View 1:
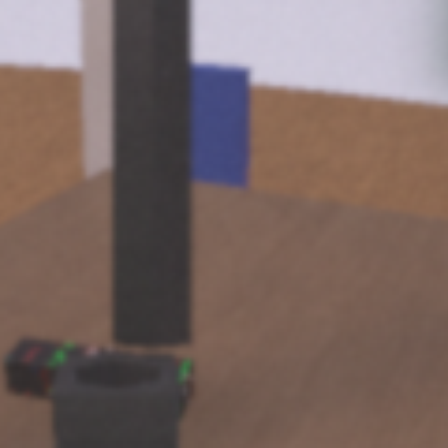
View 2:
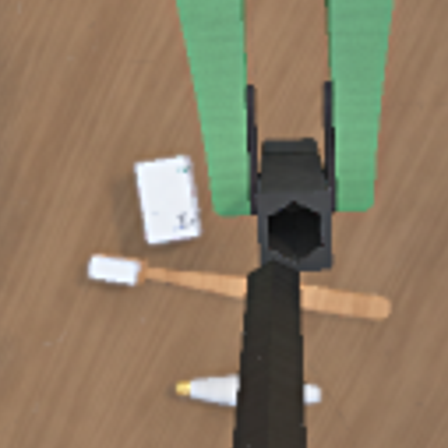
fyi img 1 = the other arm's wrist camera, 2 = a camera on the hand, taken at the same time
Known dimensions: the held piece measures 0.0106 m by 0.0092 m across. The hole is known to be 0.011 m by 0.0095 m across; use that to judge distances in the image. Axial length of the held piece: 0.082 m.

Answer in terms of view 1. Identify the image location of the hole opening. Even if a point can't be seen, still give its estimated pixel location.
(116, 372)
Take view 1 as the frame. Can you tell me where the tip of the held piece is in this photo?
(152, 341)
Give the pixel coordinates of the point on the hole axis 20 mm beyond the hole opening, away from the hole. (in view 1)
(112, 187)
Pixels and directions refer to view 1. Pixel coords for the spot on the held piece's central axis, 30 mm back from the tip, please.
(151, 88)
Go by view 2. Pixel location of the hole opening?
(295, 232)
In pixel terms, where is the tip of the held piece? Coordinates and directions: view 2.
(274, 286)
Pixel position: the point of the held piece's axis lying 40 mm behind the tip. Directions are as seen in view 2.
(271, 419)
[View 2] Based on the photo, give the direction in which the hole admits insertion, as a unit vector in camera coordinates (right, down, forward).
[0.00, -0.32, 0.95]
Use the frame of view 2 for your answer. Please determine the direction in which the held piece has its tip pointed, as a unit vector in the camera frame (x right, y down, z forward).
[0.01, -0.42, 0.91]
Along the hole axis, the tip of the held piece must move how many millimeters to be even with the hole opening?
0.7 mm
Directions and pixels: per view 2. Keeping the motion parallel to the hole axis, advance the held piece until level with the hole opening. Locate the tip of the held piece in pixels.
(274, 284)
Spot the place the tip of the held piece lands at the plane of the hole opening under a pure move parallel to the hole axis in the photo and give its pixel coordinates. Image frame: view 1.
(152, 347)
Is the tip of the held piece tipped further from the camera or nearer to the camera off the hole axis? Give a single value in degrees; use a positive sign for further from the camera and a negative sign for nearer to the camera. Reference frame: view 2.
-6
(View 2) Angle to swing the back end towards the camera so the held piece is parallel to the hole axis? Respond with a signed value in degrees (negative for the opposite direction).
6
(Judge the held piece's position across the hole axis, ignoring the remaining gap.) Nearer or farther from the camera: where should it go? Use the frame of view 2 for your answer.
nearer
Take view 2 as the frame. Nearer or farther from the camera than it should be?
farther
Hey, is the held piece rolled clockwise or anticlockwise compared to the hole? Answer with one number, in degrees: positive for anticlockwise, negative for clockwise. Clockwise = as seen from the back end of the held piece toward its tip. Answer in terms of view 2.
0
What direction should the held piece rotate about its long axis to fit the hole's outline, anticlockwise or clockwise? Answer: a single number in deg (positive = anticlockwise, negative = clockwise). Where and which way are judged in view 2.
0
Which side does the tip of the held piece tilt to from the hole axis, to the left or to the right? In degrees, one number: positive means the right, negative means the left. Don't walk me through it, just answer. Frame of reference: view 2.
1
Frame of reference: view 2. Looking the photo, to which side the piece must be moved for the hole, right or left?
Right
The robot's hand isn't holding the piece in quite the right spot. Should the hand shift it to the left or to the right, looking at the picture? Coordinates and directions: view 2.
It should shift it to the right.
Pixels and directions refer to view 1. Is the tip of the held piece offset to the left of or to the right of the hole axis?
Right
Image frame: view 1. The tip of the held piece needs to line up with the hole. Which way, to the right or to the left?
Left
